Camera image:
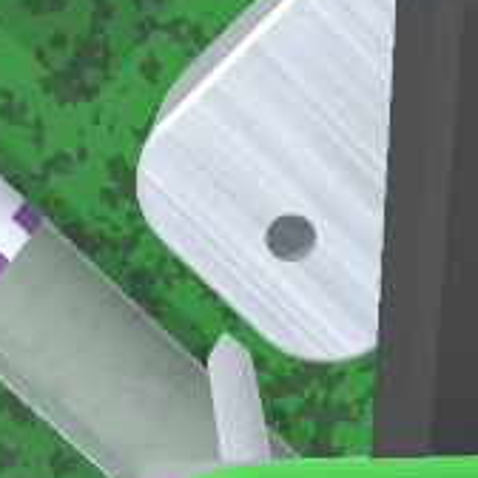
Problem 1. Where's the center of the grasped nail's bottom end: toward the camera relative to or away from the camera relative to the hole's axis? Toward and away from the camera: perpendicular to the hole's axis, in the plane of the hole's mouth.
Away
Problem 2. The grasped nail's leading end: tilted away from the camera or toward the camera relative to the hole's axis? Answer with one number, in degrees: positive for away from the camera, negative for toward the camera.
1.2
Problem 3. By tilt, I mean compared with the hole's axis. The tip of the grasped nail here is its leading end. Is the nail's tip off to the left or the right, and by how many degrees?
The left, 8.8°
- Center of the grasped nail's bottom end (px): (225, 335)
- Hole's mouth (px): (291, 238)
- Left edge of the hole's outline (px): (266, 234)
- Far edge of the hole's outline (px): (286, 261)
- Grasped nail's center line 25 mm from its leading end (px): (243, 438)
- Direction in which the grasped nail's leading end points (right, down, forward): [0.00, -0.47, 0.88]
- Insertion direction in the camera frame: [0.16, -0.47, 0.87]
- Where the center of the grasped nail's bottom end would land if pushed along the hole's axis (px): (245, 237)
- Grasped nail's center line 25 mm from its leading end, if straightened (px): (203, 437)
